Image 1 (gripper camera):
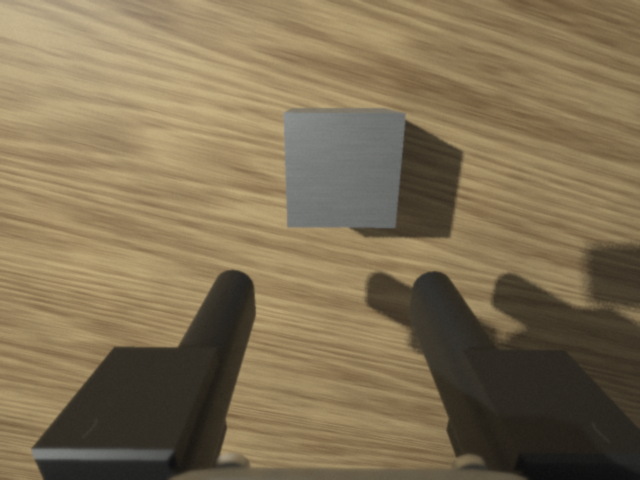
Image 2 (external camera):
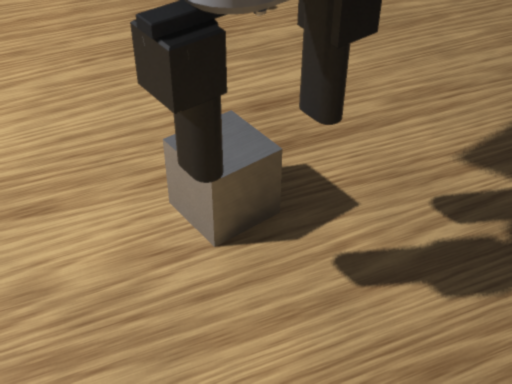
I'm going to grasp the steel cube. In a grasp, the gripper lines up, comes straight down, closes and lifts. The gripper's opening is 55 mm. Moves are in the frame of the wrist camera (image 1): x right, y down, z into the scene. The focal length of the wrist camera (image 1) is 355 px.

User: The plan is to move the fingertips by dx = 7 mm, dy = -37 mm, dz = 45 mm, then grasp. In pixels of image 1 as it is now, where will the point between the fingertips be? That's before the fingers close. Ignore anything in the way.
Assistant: [343, 207]

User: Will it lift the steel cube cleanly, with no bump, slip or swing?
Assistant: Yes.

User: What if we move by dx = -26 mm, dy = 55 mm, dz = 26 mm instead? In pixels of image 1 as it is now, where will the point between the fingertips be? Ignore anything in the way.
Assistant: [269, 419]

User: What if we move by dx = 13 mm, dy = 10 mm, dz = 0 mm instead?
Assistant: [370, 328]

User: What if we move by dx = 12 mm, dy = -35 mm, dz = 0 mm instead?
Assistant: [366, 202]

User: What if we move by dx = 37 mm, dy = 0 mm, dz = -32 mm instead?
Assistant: [477, 321]
